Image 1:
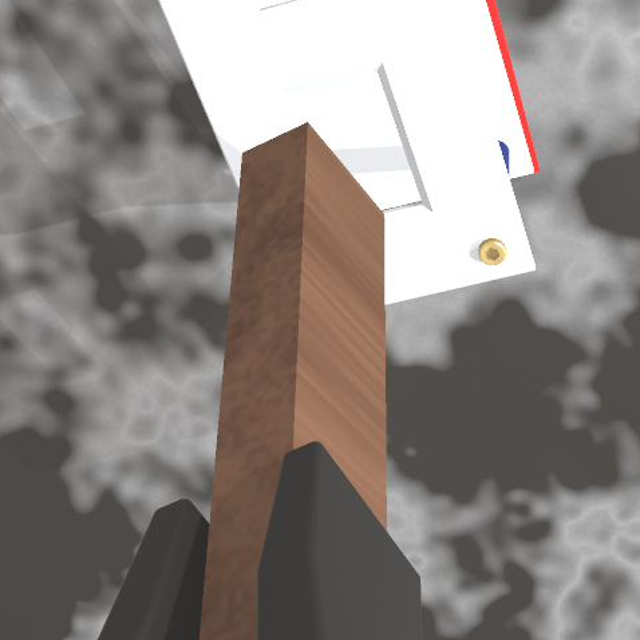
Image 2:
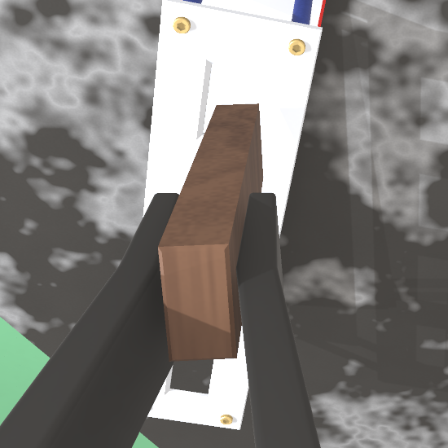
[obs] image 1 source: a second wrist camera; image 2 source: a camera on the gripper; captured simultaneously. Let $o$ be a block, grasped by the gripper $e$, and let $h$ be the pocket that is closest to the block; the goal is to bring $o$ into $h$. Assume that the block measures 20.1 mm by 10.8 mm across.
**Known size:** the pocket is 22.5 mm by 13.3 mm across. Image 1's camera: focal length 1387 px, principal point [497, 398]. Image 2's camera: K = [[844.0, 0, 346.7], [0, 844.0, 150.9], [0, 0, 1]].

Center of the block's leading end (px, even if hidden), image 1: [315, 181]
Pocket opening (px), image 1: [358, 153]
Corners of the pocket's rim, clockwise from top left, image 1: [290, 96], [376, 74], [422, 207], [340, 227]
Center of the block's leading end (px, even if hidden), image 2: [240, 141]
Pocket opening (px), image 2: [231, 106]
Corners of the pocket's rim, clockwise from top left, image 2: [211, 65], [261, 74], [249, 145], [201, 136]
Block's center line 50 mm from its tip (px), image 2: [221, 212]
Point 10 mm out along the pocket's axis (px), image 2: [225, 125]
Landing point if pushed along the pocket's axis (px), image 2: [245, 117]
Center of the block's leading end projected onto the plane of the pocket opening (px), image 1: [325, 144]
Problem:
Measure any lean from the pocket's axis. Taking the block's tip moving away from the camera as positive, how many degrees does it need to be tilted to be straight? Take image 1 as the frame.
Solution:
14°
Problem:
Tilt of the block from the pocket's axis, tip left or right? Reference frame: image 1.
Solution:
Left
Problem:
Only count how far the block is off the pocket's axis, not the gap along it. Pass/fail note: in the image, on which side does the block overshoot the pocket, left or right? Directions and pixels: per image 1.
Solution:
Left
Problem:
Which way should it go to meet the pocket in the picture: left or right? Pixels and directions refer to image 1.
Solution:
Right
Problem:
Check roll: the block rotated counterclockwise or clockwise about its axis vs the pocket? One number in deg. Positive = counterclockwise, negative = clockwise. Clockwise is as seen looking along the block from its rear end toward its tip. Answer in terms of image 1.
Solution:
13
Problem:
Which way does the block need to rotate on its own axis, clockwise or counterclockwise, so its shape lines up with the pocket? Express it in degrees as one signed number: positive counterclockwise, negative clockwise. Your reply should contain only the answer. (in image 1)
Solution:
-13
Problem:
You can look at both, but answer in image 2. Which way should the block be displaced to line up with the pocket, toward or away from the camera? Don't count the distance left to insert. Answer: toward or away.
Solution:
toward
